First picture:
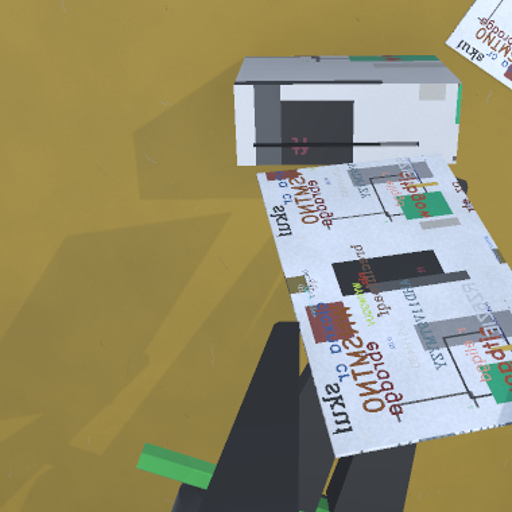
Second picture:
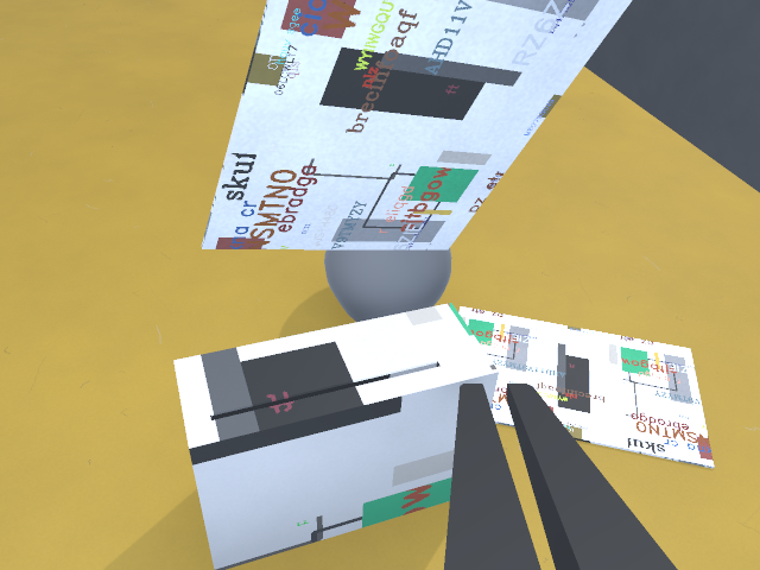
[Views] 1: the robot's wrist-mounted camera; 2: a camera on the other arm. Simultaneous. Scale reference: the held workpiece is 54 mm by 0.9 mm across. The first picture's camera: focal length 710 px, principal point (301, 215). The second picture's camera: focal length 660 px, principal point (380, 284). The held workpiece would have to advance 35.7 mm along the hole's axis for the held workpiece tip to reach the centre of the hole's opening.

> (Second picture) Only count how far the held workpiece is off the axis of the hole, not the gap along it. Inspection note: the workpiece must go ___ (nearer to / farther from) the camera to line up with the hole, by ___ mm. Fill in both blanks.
Nearer to, 5.8 mm

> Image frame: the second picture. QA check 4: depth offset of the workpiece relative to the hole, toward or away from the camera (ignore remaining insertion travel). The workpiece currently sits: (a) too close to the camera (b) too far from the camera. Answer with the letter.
b

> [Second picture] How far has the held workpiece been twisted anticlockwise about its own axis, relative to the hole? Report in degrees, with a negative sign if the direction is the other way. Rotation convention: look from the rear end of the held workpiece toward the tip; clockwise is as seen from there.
-0.4

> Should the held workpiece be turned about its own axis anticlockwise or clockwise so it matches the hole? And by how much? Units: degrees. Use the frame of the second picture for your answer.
Anticlockwise, 0.4 degrees

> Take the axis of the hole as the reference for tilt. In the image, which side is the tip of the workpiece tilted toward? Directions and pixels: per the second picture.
Left

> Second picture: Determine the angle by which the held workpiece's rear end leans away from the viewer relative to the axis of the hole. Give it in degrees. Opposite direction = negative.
-15.7

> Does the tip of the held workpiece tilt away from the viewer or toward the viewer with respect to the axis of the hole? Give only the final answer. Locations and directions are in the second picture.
Away
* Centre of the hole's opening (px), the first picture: (336, 144)
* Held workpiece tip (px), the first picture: (350, 163)
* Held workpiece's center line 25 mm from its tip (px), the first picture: (376, 223)
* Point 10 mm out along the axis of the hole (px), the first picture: (337, 154)
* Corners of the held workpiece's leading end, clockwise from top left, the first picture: (261, 172), (436, 153), (435, 155), (261, 175)
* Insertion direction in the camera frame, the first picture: [0.00, -0.39, 0.92]
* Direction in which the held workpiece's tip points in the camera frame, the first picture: [-0.22, -0.66, 0.72]
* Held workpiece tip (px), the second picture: (335, 248)
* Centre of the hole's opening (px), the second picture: (330, 389)
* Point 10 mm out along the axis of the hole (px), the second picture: (331, 358)
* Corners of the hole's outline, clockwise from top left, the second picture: (216, 413), (432, 363), (435, 366), (217, 418)
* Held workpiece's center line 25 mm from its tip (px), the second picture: (379, 164)
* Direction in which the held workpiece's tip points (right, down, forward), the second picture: [-0.36, 0.56, 0.75]
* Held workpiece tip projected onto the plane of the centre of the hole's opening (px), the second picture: (334, 370)
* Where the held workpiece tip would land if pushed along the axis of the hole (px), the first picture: (343, 129)
